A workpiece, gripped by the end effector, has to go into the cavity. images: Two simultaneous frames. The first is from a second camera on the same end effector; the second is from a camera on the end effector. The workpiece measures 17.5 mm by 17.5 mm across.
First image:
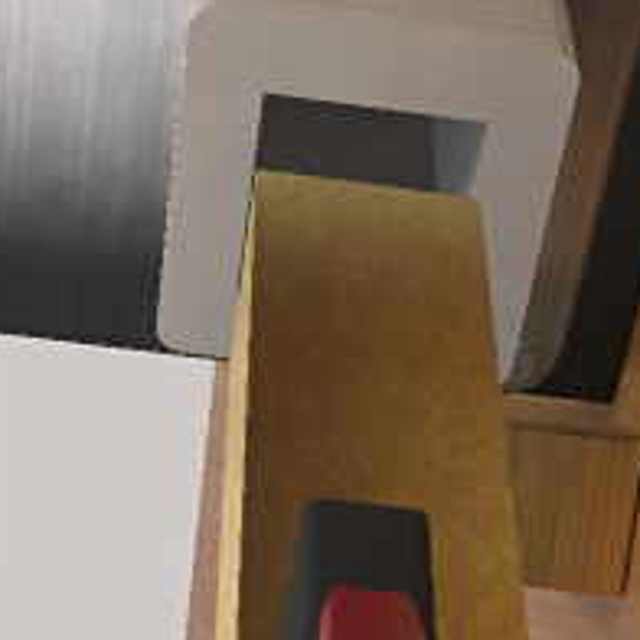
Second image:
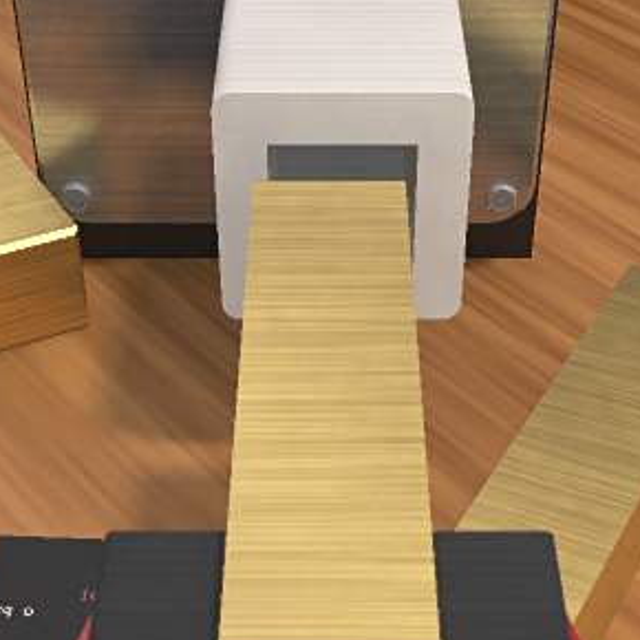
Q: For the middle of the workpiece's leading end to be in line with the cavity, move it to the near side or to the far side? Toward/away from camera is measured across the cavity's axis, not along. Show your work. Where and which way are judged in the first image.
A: The first image: tip at [351, 278], cavity at [359, 210]
The second image: tip at [329, 244], cavity at [342, 212]
Let g be the gap along the axis, d the offset away from the first image's camera, and s the offset to the right in the first image
s ≈ -0.7 mm
In the first image it looks 5.3 mm out along the axis: 0.47 g + 0.88 d = 5.3
In the second image it looks -1.6 mm across the axis (right is positive): -0.99 d + 0.16 s = -1.6
Solving: g = 8.5 mm, d = 1.5 mm
Answer: near side

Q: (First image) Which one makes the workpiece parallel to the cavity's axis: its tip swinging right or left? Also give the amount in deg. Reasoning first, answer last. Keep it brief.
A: Tip at [351, 278]
20 mm back along its center line: [354, 417]
If it were straight, that would be at [354, 417]
The difference has a component of 0.0 px right
At about 13.61 px/mm, that's 0.0 / 13.61 = 0.0 mm
Its rear end leans asin(0.0 / 20) = 0° that way
Answer: 0 degrees

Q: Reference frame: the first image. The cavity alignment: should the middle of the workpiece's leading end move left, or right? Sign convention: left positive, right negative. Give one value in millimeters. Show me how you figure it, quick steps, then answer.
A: Tip at [351, 278], cavity at [359, 210]
Gap along the axis ≈ 8.4 mm
Pushed straight in, it lands at [350, 226]
Its miss has a component of 9.1 px left
Scale that way ≈ 12.12 px/mm
Offset = 9.1 / 12.12 = 0.8 mm
Answer: -0.8

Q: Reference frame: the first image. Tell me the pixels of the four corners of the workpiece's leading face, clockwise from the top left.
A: [265, 175], [467, 201], [431, 375], [240, 351]

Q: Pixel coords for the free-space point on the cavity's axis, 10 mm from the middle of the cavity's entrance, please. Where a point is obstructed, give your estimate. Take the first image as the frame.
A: [360, 271]

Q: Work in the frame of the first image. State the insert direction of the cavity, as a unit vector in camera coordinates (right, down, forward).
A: [0.00, -0.69, 0.73]

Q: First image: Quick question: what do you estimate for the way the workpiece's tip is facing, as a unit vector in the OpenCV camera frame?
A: [0.00, -0.69, 0.73]

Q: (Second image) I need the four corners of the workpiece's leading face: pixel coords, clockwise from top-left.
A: [260, 183], [398, 183], [394, 301], [264, 301]

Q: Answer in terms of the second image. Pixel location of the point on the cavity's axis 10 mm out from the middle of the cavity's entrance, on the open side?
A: [342, 254]

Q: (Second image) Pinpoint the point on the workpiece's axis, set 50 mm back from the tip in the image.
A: [329, 517]

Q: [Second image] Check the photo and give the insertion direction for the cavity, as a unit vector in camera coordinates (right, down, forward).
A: [0.00, -0.69, 0.73]

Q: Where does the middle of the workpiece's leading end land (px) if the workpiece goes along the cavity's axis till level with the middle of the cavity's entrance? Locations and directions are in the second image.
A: [329, 208]
